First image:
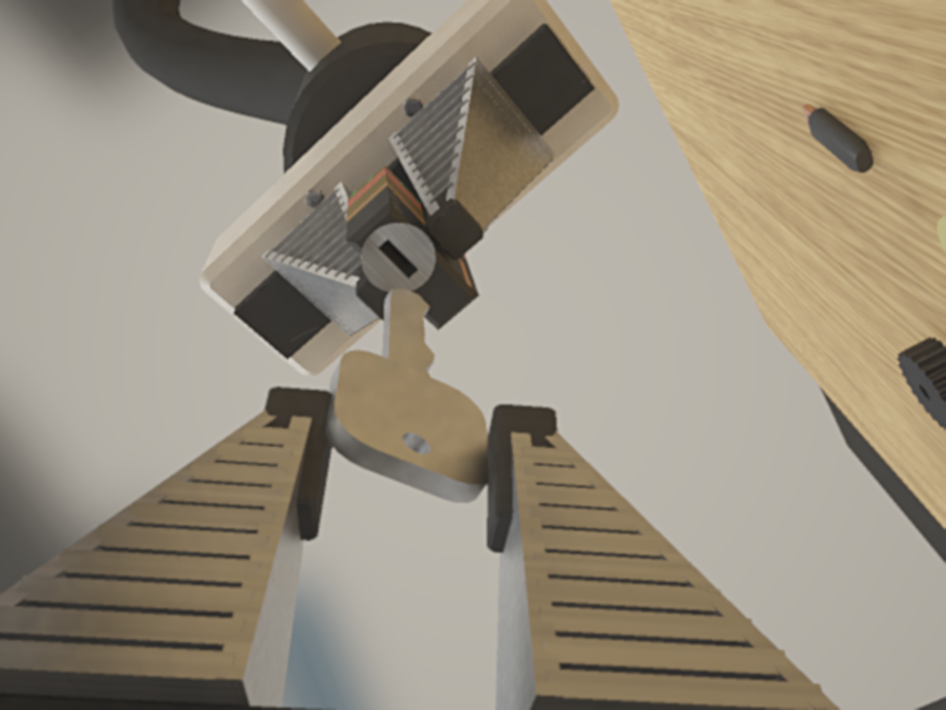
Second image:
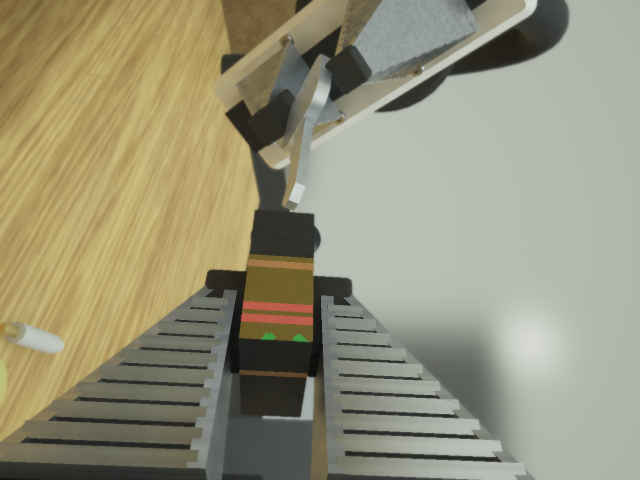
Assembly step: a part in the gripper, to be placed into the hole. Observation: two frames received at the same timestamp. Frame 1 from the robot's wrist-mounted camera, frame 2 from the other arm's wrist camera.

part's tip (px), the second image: [291, 205]
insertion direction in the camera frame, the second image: [0.00, 0.73, -0.68]

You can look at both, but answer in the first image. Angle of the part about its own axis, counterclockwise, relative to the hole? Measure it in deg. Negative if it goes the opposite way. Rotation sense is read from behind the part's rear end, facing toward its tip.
21
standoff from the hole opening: 13.2 mm

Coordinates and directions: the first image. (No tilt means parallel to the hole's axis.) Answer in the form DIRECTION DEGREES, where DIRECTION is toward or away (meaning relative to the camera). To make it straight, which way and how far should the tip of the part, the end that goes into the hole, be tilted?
away 2

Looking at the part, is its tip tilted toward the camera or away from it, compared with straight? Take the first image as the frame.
toward

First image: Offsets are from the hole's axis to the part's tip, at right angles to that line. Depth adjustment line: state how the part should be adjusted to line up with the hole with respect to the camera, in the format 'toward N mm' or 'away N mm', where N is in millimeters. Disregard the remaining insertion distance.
toward 2.8 mm

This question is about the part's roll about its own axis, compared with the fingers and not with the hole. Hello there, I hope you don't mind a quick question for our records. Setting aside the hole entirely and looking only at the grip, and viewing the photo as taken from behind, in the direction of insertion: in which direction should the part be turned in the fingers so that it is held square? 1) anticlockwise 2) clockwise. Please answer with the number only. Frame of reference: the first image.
1

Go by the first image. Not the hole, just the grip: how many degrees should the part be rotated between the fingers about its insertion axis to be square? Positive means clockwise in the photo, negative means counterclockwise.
-23°
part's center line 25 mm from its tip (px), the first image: [409, 365]
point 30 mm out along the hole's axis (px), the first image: [407, 322]
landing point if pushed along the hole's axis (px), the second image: [288, 248]
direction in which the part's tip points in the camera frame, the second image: [-0.07, 0.73, -0.68]
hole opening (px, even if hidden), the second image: [285, 239]
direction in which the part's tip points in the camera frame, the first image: [-0.07, -0.49, 0.87]
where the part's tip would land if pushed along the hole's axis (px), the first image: [405, 271]
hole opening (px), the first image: [398, 258]
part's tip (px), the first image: [409, 297]

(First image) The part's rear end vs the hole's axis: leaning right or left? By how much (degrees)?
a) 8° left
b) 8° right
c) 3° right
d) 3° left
d

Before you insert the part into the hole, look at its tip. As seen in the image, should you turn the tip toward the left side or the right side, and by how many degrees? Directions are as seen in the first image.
The left side, 3 degrees
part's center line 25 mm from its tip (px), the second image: [301, 138]

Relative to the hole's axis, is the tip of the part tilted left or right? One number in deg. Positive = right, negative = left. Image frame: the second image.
-4

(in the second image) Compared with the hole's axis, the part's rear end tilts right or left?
right

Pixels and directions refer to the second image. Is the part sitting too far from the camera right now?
Yes

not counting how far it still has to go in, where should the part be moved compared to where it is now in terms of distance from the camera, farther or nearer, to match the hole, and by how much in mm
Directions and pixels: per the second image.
nearer, 2.9 mm

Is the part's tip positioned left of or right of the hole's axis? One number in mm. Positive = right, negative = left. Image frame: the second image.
0.8

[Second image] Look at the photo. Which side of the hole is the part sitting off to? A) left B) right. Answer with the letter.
B
